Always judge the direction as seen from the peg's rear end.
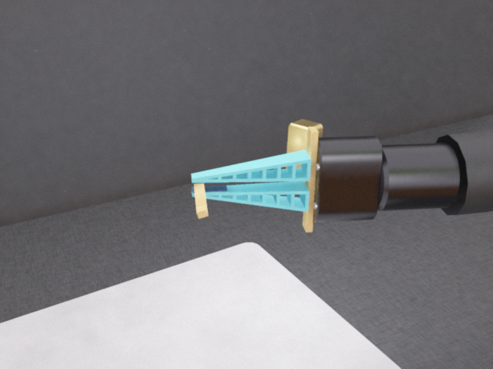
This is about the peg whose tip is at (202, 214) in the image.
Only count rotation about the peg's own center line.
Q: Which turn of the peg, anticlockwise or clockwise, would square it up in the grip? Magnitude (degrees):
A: anticlockwise, 15°
